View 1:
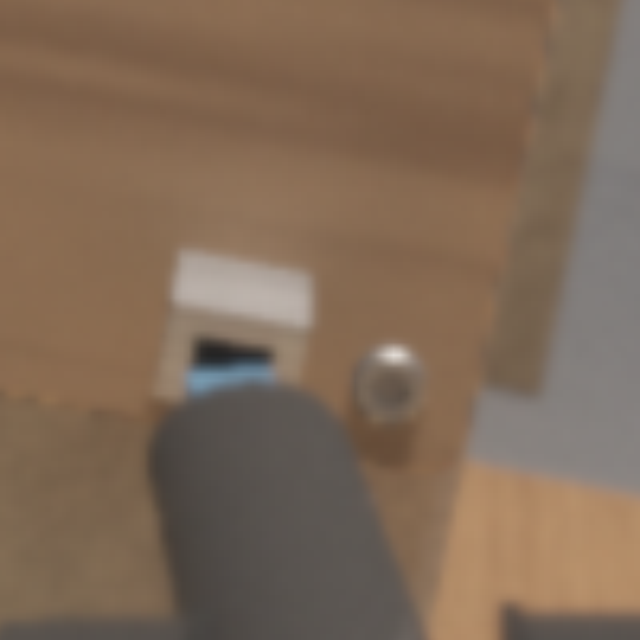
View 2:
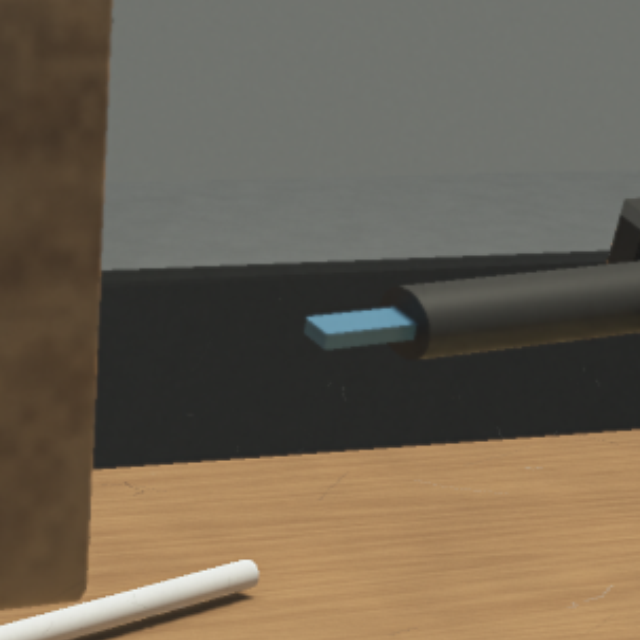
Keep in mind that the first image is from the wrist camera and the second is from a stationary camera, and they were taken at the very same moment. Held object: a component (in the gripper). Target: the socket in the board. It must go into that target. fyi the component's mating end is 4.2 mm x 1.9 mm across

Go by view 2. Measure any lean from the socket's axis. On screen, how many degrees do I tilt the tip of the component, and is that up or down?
2°, up
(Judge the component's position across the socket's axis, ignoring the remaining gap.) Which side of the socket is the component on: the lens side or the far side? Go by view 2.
the lens side
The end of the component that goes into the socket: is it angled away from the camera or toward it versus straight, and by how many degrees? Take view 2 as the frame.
Toward the camera, 6°
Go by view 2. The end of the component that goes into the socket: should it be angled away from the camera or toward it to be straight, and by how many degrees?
Away from the camera, 6°
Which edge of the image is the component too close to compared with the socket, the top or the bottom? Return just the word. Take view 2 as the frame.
top
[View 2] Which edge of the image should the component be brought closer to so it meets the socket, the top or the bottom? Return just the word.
bottom
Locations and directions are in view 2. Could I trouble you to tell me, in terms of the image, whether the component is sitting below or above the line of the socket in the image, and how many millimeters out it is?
Above, 5.8 mm
